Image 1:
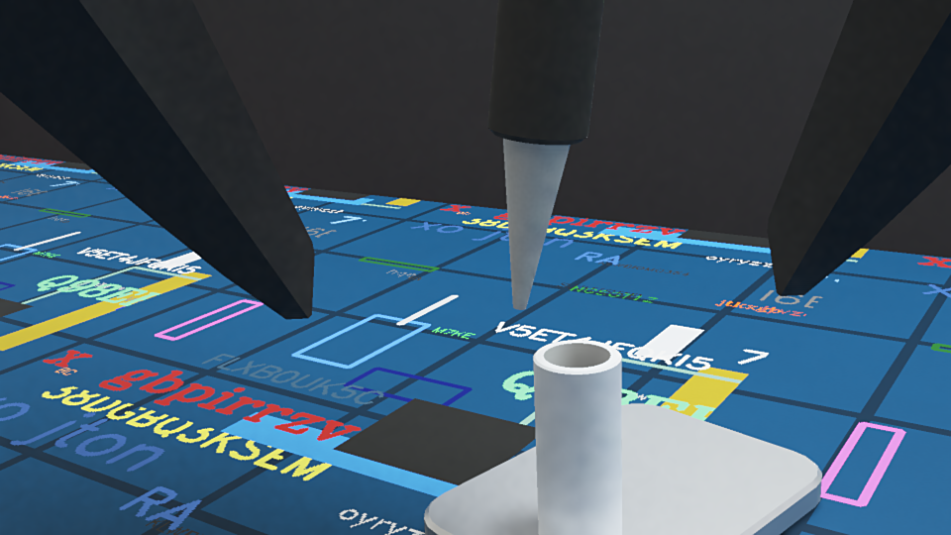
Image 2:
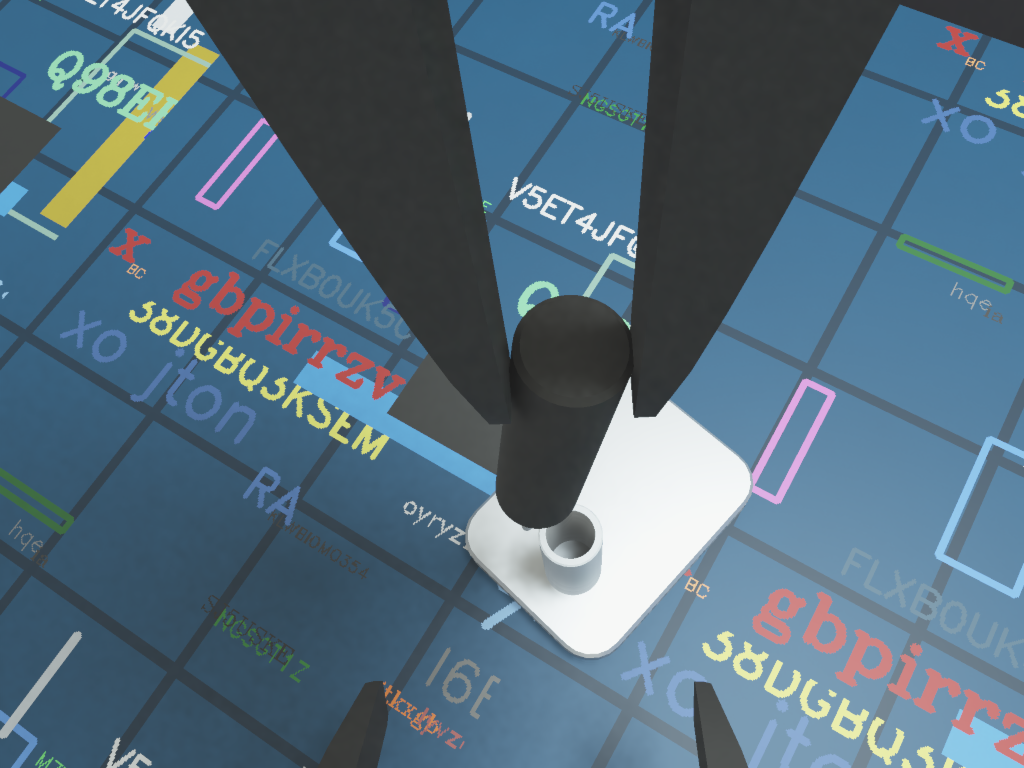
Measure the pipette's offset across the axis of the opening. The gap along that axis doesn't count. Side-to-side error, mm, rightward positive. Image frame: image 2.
-10.0 mm
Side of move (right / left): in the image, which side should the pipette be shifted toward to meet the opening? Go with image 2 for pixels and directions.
Right
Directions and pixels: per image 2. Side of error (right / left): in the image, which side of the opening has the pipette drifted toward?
Left
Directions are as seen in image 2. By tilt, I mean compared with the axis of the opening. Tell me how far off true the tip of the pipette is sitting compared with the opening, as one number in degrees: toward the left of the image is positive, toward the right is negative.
7°
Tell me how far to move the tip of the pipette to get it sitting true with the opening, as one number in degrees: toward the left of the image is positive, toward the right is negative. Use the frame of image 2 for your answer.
-7°
